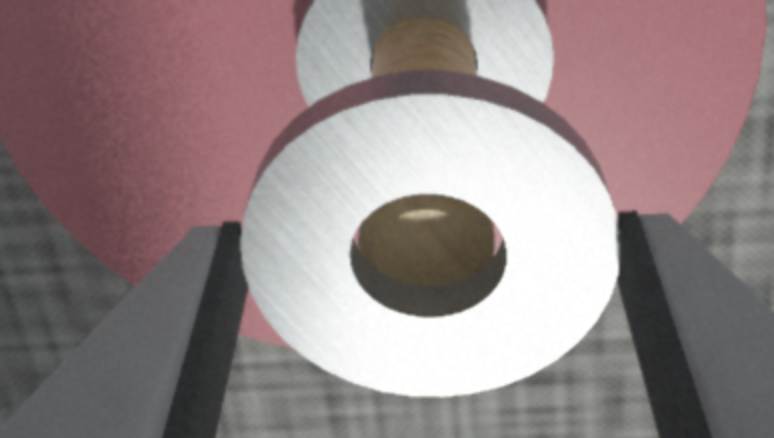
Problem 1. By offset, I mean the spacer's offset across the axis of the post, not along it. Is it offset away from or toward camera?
Toward

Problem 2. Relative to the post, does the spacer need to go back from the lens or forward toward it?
Back from the lens, 5 mm.

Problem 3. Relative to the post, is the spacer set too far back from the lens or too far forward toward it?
Too far forward toward the lens, 5 mm.
